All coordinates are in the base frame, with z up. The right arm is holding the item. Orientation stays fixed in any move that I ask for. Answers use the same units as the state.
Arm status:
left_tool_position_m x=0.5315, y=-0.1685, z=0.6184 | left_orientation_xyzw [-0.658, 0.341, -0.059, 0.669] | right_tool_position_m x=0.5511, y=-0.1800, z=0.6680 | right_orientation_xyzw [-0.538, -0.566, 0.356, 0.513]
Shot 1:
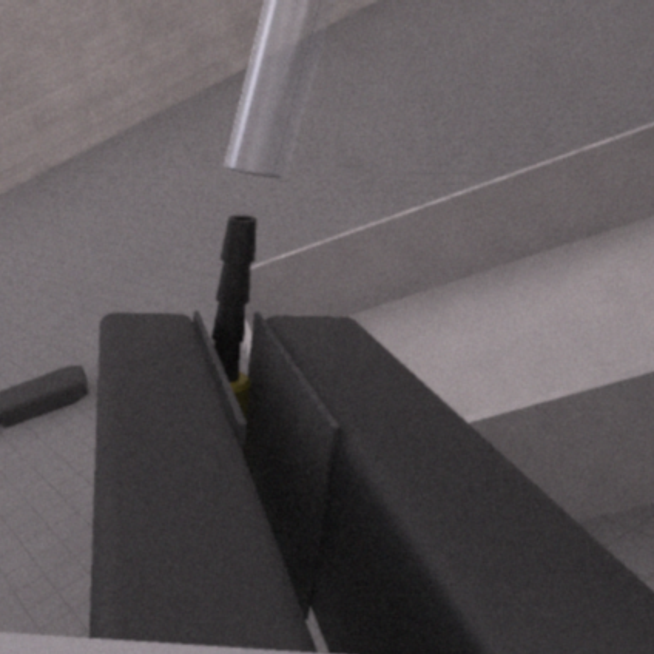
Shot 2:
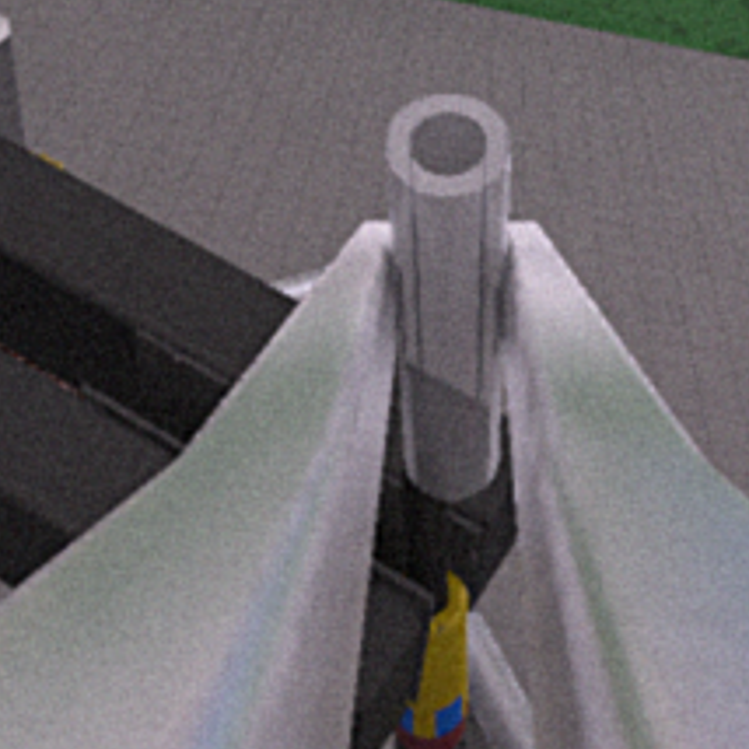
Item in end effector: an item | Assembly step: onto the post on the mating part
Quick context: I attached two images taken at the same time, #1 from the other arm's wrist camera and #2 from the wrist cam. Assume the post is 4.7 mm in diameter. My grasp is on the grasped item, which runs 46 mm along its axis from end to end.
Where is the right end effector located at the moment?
x=0.5511, y=-0.1800, z=0.6680
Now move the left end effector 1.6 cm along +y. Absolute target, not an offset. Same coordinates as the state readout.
x=0.5315, y=-0.1525, z=0.6184
